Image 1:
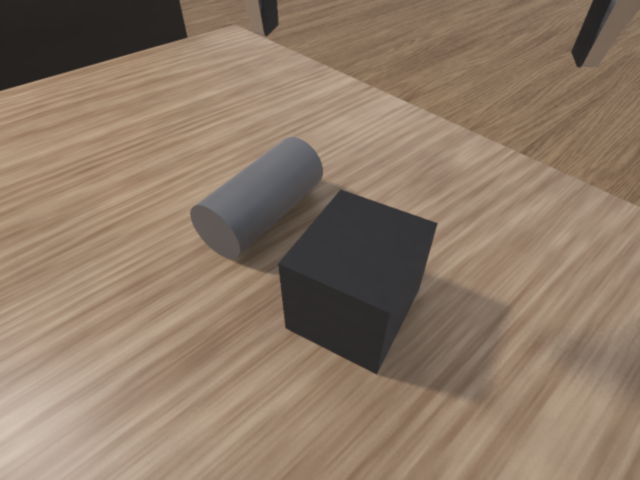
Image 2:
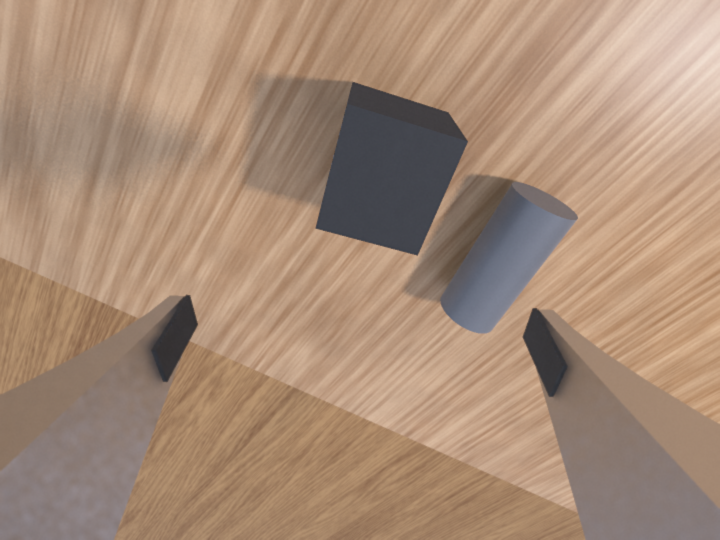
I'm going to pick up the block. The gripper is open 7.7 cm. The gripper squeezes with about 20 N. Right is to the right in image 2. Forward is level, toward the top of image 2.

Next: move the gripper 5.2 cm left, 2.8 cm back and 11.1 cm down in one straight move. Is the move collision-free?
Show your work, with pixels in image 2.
Path of the gripper's tip: (360, 316) to (262, 211)
Height above the table: 12.1 cm to 1.0 cm
After 8.7 cm, a finger hits the block at (372, 241).
Answer: No

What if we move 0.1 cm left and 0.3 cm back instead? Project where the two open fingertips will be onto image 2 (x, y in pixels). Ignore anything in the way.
(193, 320) and (518, 333)

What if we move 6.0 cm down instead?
(256, 201) and (472, 208)

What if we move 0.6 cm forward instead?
(188, 287) and (533, 300)

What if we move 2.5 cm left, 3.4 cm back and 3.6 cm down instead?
(183, 316) and (400, 325)

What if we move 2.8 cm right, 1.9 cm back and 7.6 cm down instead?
(338, 227) and (524, 234)

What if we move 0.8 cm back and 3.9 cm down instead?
(245, 251) and (481, 260)

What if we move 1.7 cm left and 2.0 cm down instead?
(160, 261) and (441, 272)

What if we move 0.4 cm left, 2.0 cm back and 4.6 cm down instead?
(245, 269) and (461, 277)
